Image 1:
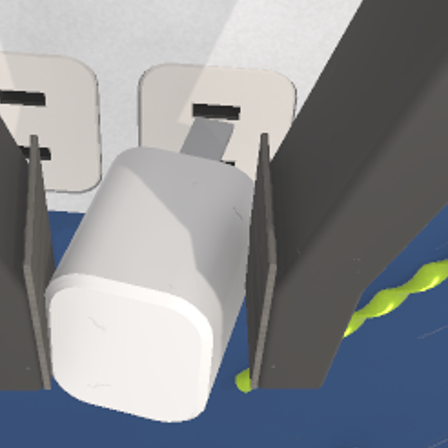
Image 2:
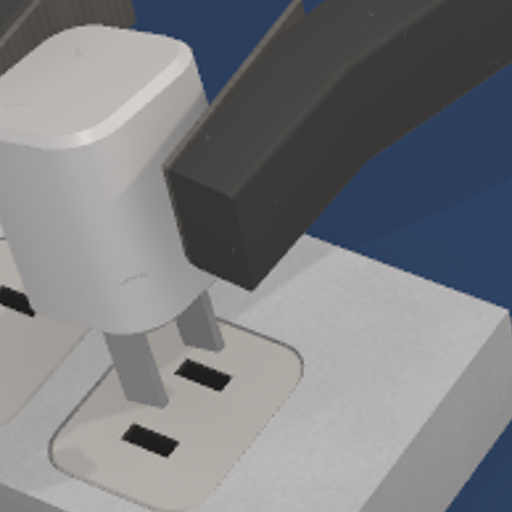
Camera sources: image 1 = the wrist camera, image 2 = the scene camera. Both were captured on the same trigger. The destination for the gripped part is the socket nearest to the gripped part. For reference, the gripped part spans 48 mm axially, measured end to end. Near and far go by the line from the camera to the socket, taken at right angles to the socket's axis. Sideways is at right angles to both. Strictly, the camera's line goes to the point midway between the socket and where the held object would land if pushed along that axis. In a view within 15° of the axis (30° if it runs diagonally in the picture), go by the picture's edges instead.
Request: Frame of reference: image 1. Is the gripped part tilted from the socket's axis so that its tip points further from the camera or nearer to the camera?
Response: Further
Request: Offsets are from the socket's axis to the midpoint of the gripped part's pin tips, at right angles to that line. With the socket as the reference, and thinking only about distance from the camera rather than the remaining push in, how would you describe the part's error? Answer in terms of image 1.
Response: Closer to the camera than the target
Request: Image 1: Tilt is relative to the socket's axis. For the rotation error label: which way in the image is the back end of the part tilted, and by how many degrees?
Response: Left, 12°
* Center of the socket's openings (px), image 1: [213, 139]
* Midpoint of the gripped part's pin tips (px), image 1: [212, 154]
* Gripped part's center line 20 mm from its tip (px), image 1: [179, 230]
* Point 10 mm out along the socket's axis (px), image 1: [209, 183]
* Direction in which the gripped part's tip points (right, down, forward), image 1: [0.29, -0.73, 0.62]
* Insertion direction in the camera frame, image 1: [0.09, -0.85, 0.52]
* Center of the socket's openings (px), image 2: [177, 407]
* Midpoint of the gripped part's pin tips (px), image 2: [177, 375]
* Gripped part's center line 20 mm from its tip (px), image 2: [136, 256]
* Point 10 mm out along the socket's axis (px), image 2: [162, 360]
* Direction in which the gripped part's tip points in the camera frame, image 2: [0.16, 0.82, 0.56]
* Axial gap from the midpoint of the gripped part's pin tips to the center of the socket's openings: 0.0050 m
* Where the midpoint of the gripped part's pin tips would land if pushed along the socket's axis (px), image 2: [184, 398]
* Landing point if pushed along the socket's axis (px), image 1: [214, 132]
